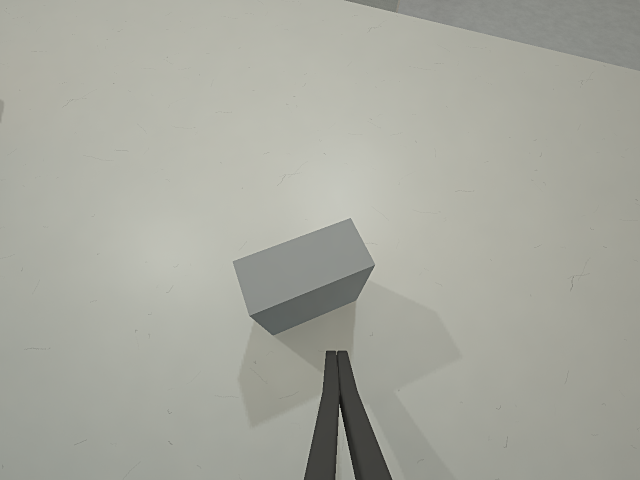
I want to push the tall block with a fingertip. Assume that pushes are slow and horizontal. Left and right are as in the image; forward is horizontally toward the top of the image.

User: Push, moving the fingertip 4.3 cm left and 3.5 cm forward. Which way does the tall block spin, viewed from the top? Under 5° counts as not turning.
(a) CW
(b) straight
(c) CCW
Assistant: a

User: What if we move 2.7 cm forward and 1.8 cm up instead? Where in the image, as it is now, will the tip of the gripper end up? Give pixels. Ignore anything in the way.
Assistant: [337, 300]

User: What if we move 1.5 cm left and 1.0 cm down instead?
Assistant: [308, 359]

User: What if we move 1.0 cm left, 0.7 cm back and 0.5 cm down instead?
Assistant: [318, 374]

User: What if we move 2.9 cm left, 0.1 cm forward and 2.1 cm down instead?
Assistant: [286, 359]

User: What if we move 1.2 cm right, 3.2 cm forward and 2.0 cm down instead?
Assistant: [352, 306]

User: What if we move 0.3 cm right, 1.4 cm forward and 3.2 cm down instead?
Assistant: [337, 337]
